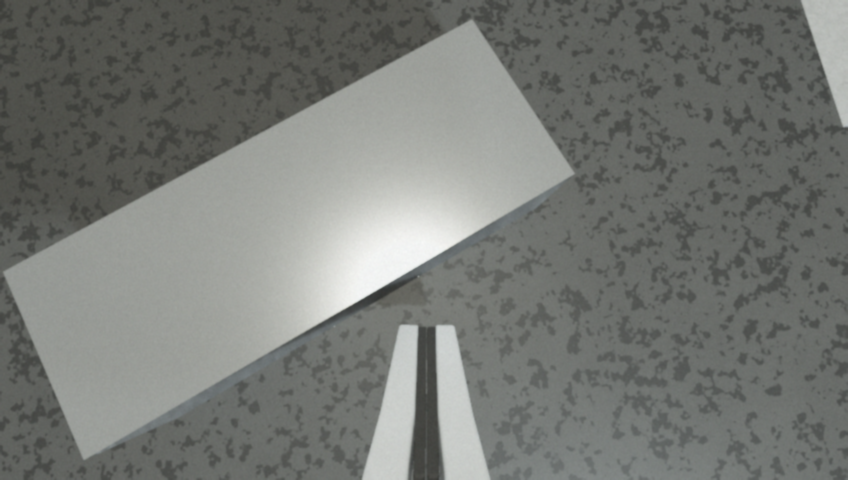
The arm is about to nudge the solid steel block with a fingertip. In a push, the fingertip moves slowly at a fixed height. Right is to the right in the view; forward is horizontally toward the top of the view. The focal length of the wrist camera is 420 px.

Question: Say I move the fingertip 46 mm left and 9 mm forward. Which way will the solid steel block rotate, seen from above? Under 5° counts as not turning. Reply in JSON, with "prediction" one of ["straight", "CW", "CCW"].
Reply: {"prediction": "CW"}

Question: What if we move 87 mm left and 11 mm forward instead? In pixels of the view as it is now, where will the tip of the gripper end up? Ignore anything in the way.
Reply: (79, 296)

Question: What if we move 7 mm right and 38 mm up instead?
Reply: (472, 359)

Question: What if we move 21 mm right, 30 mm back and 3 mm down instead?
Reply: (511, 465)
